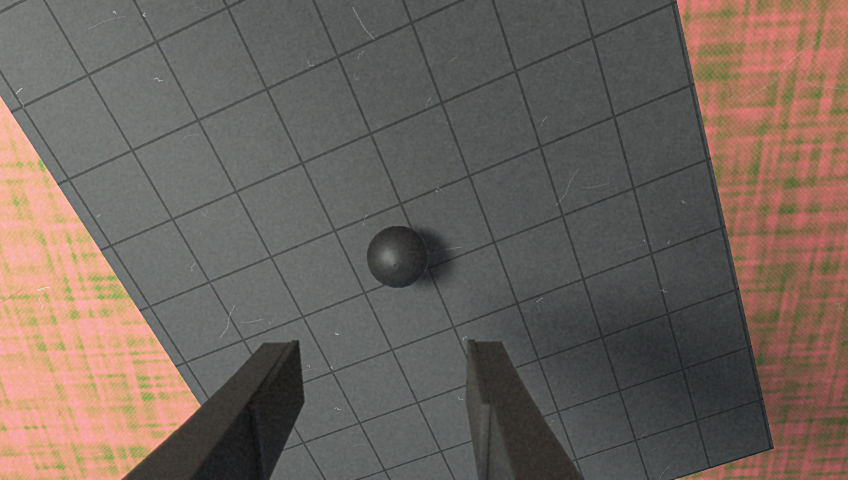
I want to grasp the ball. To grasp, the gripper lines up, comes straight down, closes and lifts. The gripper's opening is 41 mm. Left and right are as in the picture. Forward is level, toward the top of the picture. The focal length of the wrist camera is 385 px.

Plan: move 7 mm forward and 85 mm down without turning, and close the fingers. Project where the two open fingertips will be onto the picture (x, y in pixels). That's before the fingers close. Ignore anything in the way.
[357, 251] and [447, 250]

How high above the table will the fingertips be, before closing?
34 mm

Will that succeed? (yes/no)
no

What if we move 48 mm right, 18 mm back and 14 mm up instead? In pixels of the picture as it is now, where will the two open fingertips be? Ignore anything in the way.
[499, 473] and [679, 473]

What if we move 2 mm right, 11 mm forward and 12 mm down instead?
[320, 308] and [470, 308]
